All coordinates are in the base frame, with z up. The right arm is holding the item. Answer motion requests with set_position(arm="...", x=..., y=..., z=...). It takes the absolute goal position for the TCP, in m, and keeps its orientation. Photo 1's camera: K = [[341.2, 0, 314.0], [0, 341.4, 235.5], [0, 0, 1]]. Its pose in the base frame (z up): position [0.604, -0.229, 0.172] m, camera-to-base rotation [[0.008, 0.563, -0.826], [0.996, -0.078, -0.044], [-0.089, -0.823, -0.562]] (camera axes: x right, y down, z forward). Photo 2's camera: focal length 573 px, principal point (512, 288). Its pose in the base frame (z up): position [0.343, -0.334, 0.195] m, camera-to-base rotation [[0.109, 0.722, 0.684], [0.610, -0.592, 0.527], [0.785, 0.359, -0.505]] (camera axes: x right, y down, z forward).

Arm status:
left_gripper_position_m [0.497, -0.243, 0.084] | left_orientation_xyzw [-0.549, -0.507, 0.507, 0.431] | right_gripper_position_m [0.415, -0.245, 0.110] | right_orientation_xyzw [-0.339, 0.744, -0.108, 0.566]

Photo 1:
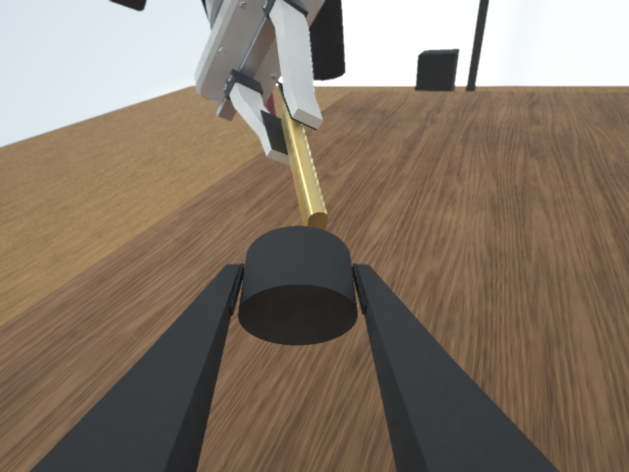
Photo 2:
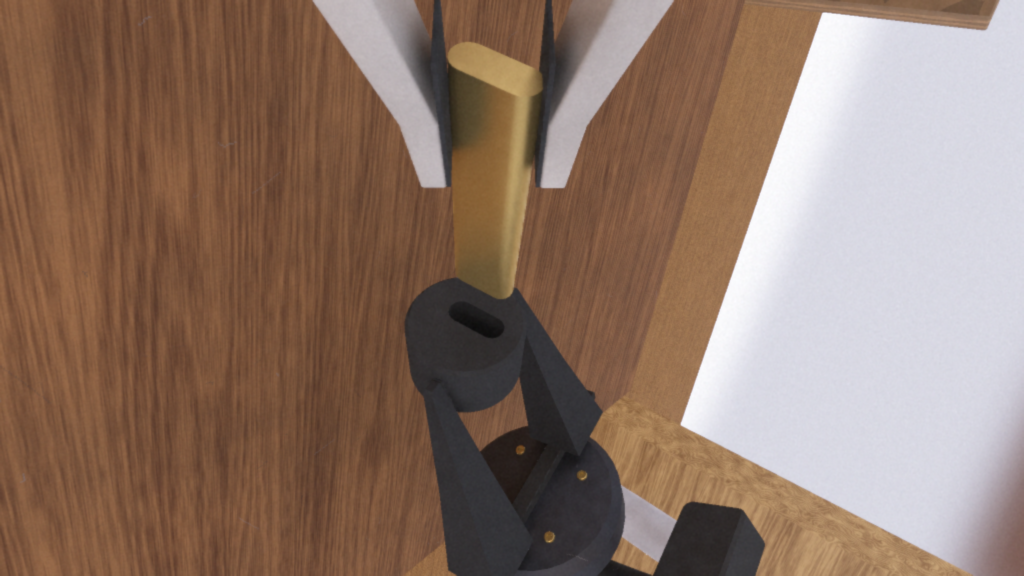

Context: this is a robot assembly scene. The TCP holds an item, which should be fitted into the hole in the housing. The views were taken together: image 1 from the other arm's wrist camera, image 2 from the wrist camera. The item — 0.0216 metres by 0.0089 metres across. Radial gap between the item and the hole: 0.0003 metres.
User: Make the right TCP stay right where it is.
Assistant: set_position(arm="right", x=0.415, y=-0.245, z=0.110)

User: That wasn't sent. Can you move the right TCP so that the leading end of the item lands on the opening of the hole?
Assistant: set_position(arm="right", x=0.432, y=-0.250, z=0.107)
